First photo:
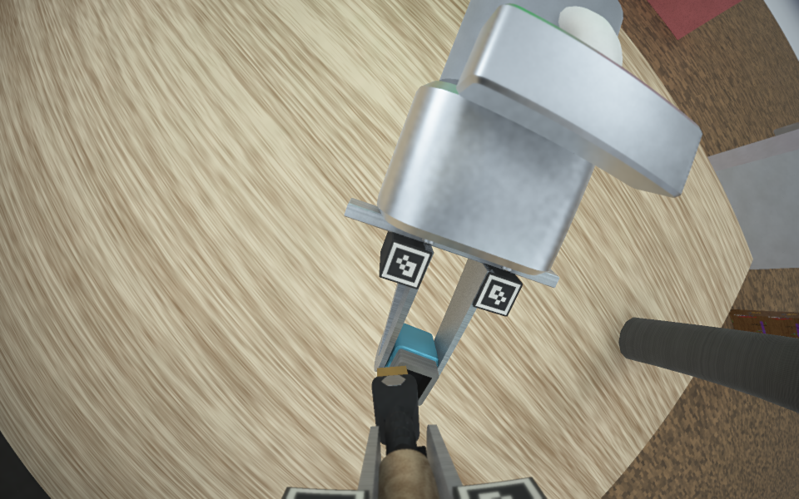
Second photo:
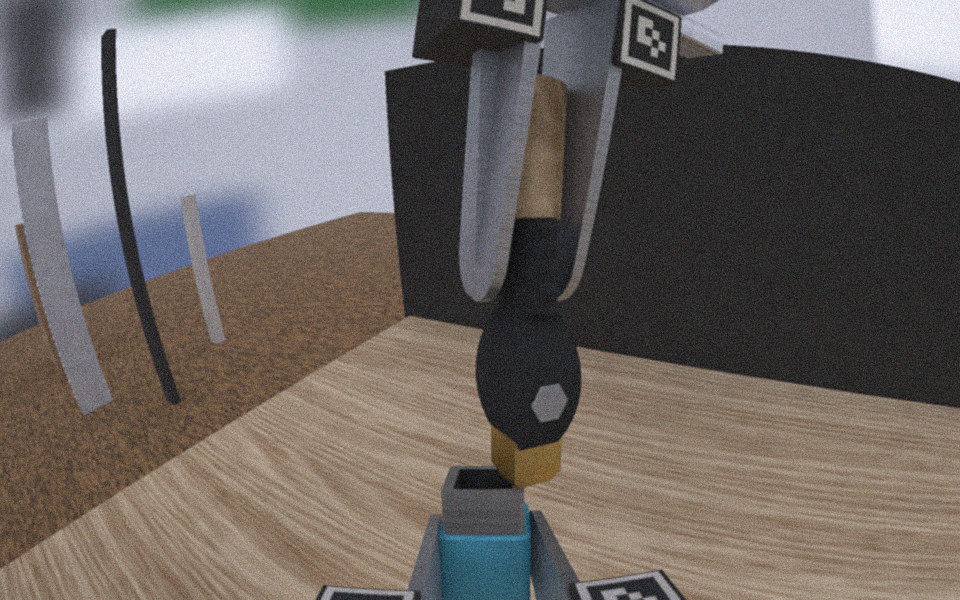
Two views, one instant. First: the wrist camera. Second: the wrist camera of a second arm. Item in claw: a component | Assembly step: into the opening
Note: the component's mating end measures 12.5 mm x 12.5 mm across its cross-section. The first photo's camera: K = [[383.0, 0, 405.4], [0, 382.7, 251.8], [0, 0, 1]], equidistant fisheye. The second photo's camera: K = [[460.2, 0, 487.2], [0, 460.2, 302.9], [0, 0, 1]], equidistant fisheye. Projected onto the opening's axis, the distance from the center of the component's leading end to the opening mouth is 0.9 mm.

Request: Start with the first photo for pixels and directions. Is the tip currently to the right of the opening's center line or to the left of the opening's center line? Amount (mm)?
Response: Left, 8.1 mm

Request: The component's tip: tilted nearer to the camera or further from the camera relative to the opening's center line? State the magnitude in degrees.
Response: Further, 7 degrees

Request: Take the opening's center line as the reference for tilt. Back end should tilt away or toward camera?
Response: away

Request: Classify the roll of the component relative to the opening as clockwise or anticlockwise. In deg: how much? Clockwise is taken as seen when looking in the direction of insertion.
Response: Anticlockwise, 28 degrees

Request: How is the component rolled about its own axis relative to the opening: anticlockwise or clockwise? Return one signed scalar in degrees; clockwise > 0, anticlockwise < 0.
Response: -28

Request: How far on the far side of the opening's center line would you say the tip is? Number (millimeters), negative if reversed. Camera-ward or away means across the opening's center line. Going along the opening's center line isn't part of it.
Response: -6.3

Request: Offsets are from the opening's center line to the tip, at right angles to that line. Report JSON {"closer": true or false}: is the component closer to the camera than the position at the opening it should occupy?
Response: {"closer": true}
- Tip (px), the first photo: [391, 376]
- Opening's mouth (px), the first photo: [411, 384]
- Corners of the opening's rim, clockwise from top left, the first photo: [403, 367], [432, 377], [418, 400], [390, 391]
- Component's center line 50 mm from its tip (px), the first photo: [401, 446]
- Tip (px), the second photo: [525, 477]
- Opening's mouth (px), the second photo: [484, 478]
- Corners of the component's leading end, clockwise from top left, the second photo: [499, 473], [531, 465], [551, 480], [517, 489]
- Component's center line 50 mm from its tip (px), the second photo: [526, 272]
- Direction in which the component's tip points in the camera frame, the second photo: [0.01, 0.99, 0.12]
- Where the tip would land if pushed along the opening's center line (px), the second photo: [525, 480]
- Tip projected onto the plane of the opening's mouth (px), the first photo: [391, 375]
